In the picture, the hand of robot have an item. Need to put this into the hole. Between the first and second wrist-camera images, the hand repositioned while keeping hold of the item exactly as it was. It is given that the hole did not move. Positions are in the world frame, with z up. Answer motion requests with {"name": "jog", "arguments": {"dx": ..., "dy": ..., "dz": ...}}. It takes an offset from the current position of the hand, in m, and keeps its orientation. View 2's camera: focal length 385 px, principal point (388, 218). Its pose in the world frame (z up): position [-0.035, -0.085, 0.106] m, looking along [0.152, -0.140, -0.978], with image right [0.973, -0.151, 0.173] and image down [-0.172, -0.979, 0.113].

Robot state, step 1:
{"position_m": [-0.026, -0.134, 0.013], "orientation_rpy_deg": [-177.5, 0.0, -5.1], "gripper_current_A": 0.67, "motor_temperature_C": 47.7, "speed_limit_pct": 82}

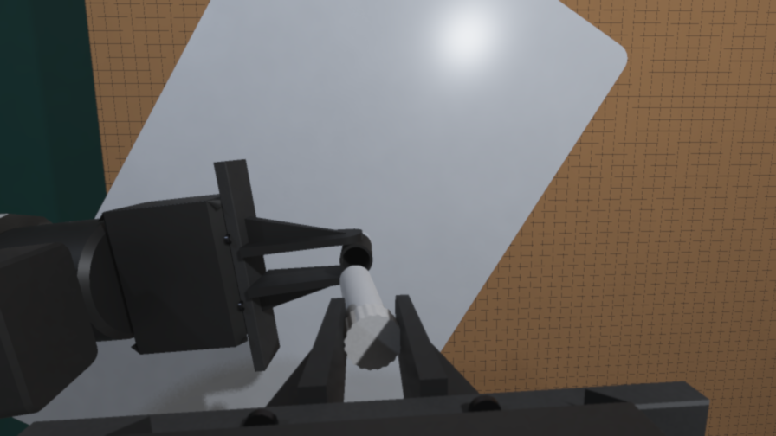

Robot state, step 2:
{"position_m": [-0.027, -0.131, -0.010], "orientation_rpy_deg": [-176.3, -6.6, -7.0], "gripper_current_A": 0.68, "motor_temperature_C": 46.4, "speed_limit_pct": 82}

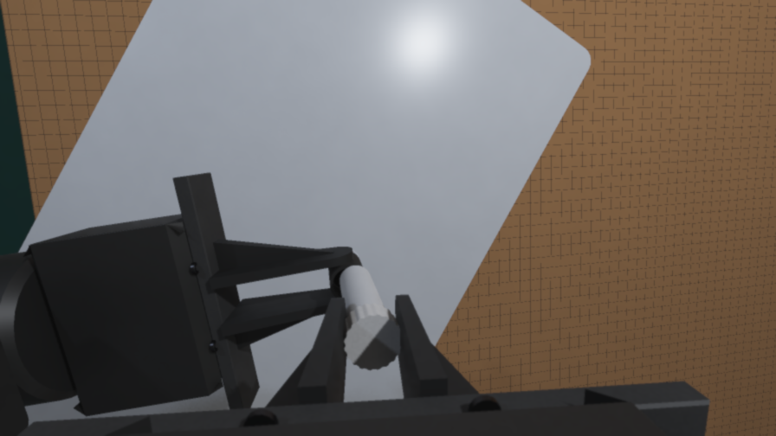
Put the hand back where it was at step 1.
{"name": "jog", "arguments": {"dx": 0.001, "dy": -0.003, "dz": 0.023}}
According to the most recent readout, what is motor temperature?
46.4 C
